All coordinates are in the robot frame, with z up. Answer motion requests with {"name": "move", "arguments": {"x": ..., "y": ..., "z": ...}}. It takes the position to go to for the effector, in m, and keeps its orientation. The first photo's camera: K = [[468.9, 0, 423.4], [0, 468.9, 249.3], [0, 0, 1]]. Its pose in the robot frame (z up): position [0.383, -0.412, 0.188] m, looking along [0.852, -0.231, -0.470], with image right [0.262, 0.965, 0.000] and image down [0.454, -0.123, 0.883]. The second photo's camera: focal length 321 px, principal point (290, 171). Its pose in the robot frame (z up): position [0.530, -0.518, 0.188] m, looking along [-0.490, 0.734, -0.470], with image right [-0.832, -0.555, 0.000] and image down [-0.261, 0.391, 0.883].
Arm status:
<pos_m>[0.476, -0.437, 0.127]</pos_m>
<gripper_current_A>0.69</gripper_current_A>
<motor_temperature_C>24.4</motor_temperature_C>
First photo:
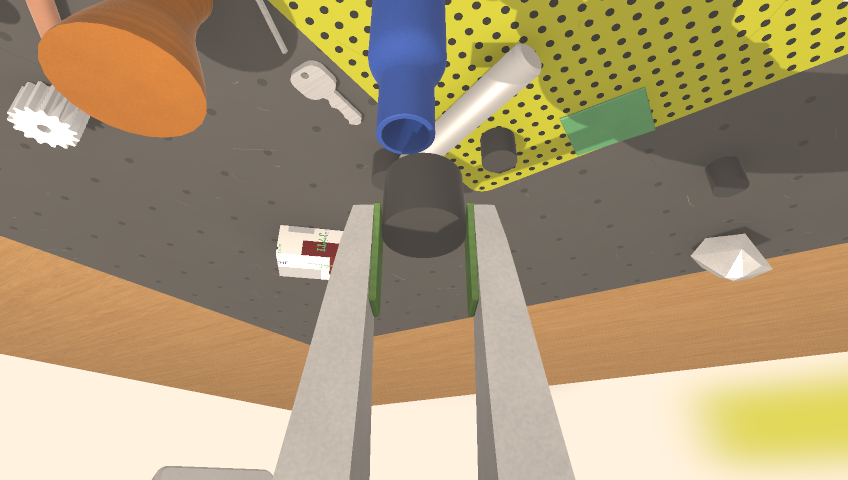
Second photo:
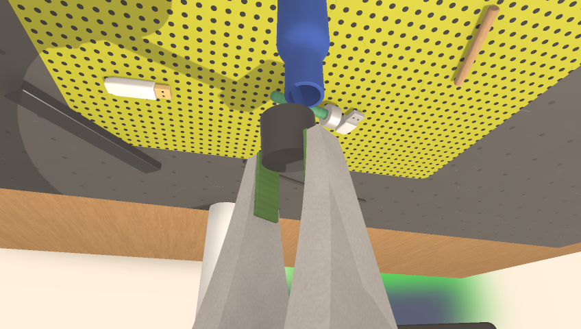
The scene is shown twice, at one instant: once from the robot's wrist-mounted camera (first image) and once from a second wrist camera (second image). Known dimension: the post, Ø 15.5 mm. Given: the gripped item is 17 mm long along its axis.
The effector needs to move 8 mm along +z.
{"name": "move", "arguments": {"x": 0.476, "y": -0.437, "z": 0.135}}

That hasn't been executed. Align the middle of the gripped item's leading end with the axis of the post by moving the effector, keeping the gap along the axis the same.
{"name": "move", "arguments": {"x": 0.470, "y": -0.440, "z": 0.127}}
